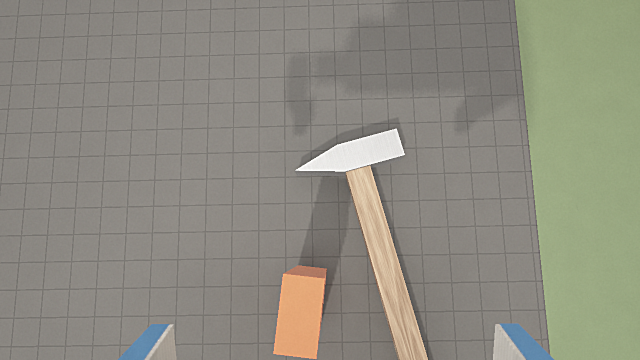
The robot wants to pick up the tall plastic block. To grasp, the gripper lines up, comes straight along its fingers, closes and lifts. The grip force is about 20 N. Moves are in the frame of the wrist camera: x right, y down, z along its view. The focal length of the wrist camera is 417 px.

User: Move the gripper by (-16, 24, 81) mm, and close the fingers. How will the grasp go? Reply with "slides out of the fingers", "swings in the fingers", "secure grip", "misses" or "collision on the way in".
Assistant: secure grip

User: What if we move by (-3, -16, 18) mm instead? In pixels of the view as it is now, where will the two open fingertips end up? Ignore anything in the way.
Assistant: (184, 282) and (467, 281)

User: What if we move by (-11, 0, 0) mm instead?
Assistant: (143, 340) and (461, 340)

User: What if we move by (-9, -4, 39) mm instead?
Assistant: (185, 297) and (435, 296)
